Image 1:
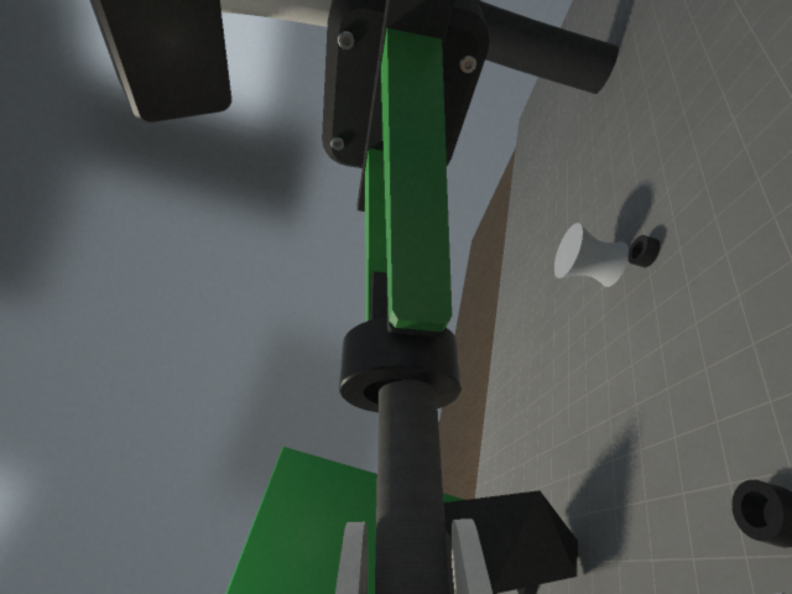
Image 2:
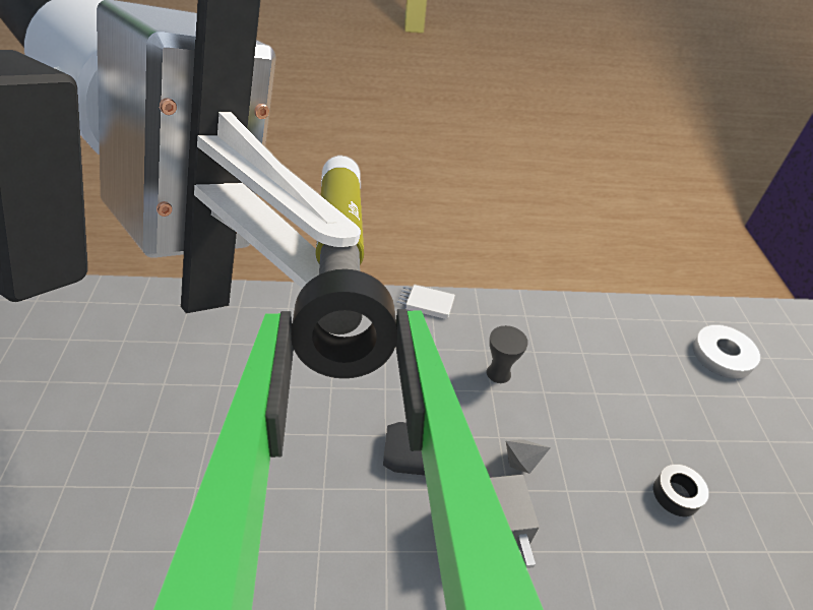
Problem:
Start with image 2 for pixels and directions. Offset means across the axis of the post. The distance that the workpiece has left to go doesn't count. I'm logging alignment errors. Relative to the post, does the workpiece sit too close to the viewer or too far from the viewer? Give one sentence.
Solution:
It sits too close to the viewer.
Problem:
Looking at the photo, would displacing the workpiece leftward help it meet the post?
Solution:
Yes
